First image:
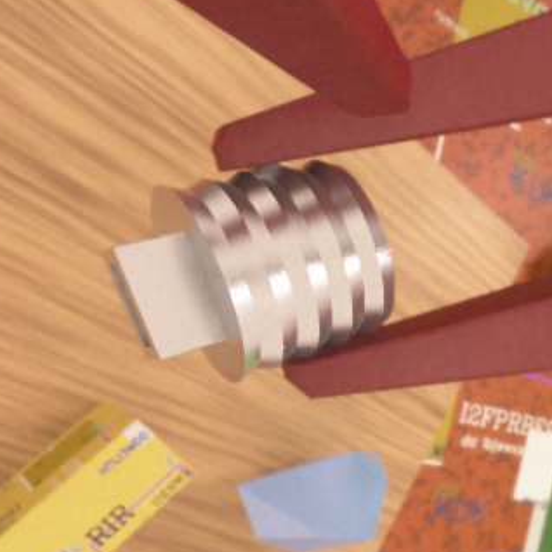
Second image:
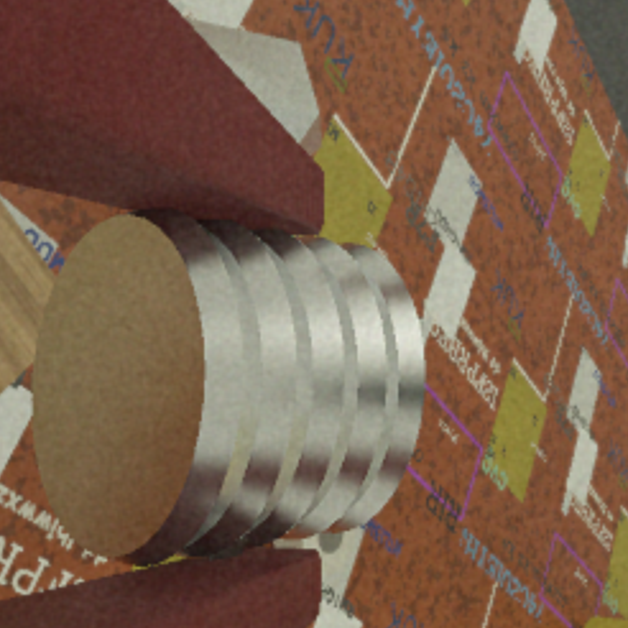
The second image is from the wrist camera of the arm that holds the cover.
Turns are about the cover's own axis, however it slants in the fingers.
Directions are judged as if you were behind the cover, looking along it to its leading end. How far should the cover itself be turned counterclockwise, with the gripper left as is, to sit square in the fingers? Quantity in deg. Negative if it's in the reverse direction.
+7

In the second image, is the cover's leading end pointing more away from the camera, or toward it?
away

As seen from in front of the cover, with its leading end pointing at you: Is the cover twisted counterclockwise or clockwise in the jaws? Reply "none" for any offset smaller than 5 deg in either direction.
counterclockwise
